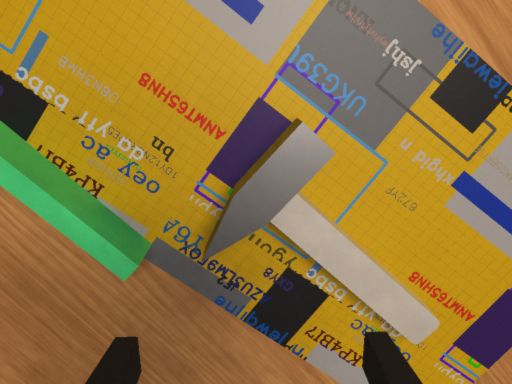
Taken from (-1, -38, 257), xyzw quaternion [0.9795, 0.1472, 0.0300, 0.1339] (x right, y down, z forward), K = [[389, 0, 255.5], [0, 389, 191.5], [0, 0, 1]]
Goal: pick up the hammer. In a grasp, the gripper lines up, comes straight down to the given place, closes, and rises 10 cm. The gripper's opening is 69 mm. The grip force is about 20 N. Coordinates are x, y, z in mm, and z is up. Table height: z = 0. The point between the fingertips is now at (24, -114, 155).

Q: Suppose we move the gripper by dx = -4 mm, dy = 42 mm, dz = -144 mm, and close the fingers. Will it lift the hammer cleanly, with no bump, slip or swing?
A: No

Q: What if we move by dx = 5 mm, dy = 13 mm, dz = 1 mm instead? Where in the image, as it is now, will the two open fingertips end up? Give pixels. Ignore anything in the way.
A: (163, 326) and (393, 322)

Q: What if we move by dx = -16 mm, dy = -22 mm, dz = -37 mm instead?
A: (114, 327) and (282, 324)
